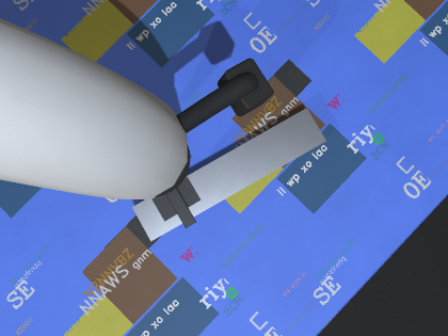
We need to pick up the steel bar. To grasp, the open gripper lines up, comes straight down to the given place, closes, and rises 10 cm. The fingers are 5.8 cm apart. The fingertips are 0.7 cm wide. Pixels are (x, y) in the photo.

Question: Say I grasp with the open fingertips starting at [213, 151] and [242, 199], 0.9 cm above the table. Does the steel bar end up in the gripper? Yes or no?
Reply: Yes
